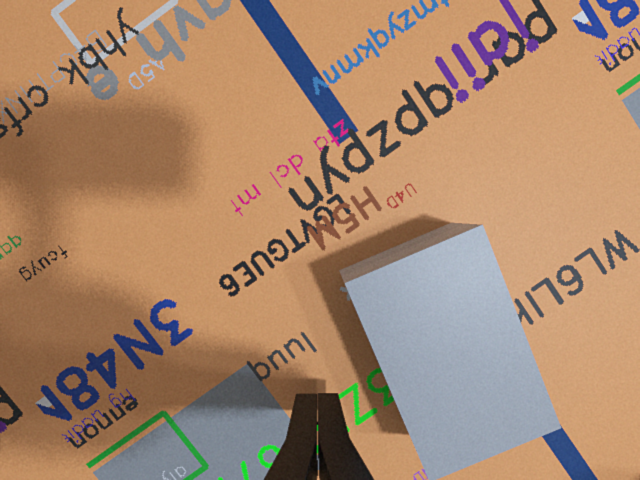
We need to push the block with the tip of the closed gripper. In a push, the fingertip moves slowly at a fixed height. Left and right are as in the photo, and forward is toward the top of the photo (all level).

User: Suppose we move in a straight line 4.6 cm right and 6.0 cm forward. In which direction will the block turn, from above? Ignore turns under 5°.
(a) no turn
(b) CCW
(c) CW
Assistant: c

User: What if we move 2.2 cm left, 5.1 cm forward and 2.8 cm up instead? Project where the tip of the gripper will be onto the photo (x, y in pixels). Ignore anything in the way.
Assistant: (253, 314)
